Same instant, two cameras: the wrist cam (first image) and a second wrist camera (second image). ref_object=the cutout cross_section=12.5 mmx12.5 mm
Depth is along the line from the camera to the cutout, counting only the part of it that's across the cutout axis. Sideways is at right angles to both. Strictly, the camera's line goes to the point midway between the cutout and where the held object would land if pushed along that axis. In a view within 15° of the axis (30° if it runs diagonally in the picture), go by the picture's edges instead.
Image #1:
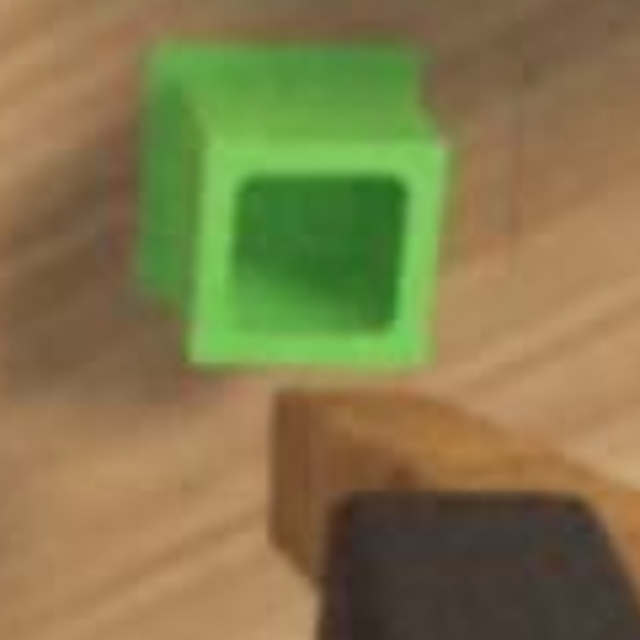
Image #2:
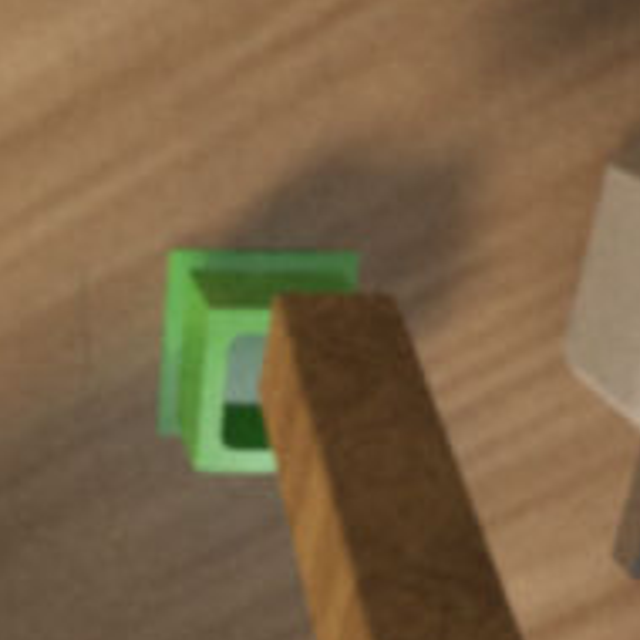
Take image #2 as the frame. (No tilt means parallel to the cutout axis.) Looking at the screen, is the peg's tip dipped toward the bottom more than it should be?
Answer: No
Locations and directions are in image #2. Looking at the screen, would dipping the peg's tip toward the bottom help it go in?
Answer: Yes
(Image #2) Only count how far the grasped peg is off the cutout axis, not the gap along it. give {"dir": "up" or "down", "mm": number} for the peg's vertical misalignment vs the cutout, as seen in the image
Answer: {"dir": "up", "mm": 9}
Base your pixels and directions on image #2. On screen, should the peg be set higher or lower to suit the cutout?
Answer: lower
